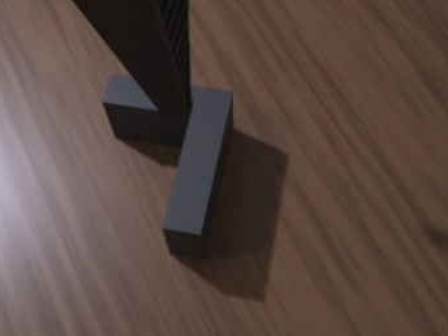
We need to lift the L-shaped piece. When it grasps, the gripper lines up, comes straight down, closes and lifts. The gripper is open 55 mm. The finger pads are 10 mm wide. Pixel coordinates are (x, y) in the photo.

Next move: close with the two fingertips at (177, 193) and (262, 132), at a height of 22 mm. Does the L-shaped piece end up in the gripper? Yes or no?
No
